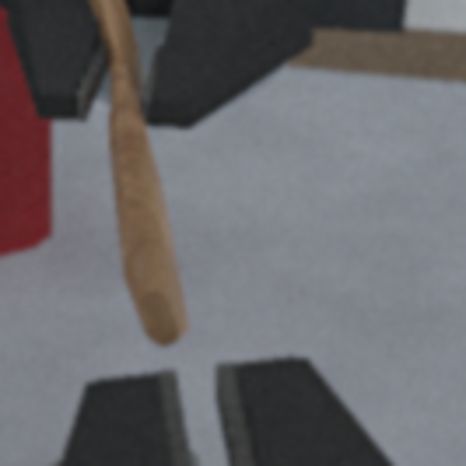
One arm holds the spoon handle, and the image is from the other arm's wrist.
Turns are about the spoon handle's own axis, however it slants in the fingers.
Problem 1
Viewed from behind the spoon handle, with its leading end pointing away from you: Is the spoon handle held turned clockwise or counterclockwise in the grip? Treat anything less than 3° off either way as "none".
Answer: clockwise
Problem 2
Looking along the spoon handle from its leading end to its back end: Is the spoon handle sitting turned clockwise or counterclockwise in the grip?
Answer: counterclockwise
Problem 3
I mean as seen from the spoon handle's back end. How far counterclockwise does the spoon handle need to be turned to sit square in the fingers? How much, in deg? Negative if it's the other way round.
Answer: 20
